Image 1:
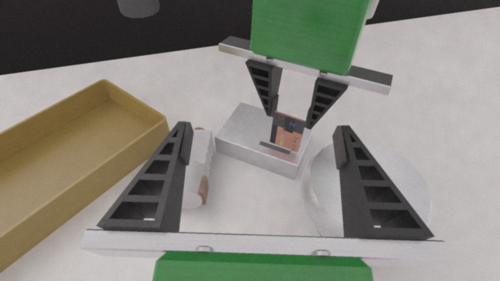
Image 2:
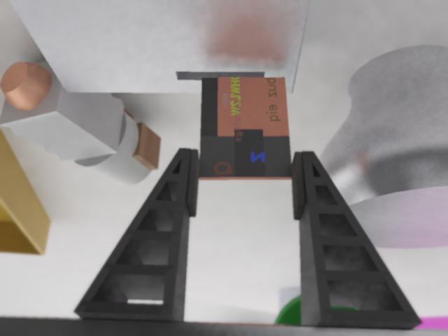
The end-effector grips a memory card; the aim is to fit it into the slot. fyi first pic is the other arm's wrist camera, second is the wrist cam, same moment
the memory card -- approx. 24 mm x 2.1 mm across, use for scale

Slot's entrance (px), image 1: (274, 147)
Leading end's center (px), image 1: (283, 146)
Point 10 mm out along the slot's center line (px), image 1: (275, 139)
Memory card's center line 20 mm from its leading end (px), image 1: (287, 128)
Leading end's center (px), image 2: (243, 79)
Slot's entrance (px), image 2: (220, 76)
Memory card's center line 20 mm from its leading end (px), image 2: (244, 138)
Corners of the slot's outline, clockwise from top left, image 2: (175, 71), (264, 71), (264, 80), (177, 80)
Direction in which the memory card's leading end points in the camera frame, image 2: [0.00, -0.89, 0.45]
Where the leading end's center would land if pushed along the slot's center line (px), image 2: (243, 72)
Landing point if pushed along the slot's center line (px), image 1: (283, 148)
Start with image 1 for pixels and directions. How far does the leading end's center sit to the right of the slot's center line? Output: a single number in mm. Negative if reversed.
7.1
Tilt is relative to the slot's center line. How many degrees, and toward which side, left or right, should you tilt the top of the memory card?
2 degrees, left
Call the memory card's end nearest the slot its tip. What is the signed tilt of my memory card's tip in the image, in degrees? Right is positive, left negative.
-2°
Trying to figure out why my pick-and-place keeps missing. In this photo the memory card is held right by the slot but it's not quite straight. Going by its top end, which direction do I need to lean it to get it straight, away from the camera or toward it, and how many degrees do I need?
Toward the camera, 2°
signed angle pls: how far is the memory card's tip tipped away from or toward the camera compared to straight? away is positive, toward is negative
-2°
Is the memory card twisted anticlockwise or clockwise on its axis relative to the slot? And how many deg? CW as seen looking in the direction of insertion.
1° clockwise
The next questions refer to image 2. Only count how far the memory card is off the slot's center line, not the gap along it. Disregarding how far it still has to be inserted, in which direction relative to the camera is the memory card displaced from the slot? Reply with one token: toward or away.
toward
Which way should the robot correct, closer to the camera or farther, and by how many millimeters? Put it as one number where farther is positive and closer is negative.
+2.3 mm
